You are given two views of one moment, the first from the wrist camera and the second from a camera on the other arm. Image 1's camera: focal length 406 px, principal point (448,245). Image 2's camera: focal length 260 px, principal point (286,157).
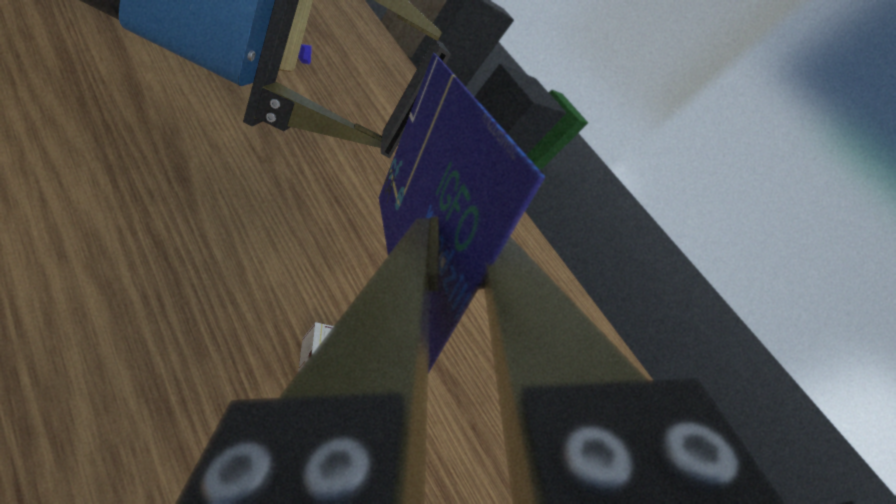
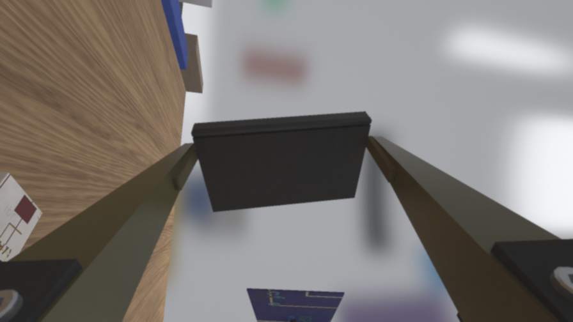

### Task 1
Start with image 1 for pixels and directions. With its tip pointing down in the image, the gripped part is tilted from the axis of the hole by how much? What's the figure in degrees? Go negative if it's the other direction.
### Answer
-4
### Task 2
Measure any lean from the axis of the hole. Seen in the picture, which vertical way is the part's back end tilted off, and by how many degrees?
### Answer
Down, 4°
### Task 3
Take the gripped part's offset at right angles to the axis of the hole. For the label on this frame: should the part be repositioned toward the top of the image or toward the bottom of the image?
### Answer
Bottom
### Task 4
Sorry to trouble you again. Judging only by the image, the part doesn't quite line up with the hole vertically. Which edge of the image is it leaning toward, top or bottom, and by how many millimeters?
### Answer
Top, 8 mm
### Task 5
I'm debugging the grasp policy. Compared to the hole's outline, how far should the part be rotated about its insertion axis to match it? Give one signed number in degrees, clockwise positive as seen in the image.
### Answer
9°
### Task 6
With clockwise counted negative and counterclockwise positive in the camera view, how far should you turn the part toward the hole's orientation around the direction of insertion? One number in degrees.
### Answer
-9°
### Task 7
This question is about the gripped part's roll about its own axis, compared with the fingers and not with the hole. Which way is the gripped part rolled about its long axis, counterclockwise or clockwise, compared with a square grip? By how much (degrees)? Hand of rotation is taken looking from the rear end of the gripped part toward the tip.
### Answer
clockwise, 27°
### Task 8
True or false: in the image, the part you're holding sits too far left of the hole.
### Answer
True
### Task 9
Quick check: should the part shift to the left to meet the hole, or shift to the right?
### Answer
It should shift to the right.
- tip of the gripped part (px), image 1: (404,131)
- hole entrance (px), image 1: (413,106)
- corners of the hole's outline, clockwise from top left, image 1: (441,52), (446,55), (388,154), (384,152)
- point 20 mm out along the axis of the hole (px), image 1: (414,117)
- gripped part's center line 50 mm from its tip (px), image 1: (430,205)
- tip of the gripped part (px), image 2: (295,290)
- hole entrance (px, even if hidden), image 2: (284,199)
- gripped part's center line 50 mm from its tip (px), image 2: (293,314)
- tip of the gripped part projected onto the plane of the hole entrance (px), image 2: (297,214)
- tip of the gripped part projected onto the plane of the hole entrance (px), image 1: (402,90)
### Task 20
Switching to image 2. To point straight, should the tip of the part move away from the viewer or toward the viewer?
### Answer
away
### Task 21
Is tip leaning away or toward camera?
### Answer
toward
